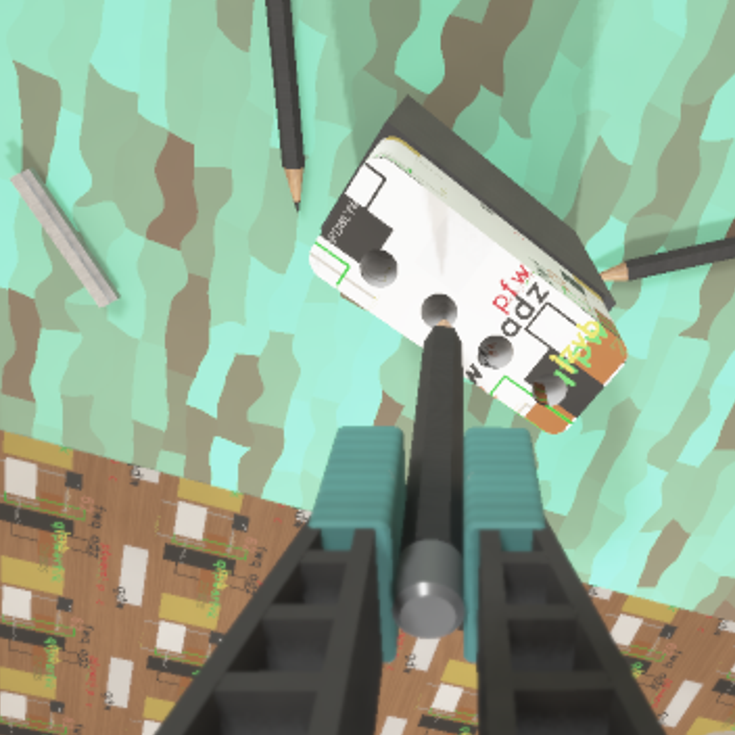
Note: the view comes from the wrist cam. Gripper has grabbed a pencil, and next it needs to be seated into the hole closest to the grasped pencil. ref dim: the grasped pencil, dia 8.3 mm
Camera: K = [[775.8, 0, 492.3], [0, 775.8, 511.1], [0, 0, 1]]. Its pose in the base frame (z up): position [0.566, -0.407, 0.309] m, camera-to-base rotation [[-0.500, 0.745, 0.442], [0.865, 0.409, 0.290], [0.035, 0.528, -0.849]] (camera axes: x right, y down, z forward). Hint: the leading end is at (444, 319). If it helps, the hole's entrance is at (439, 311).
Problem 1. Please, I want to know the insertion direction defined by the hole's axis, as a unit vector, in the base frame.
[0.00, 0.00, -1.00]
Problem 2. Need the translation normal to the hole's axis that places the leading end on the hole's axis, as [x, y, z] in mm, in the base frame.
[0.6, -1.2, 0.0]
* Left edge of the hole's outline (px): (420, 310)
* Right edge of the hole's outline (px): (457, 313)
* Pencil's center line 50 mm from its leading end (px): (439, 411)
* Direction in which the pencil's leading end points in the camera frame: [-0.04, -0.53, 0.85]
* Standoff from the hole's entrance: 5.8 mm
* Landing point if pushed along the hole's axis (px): (445, 312)
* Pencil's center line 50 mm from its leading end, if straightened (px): (439, 411)
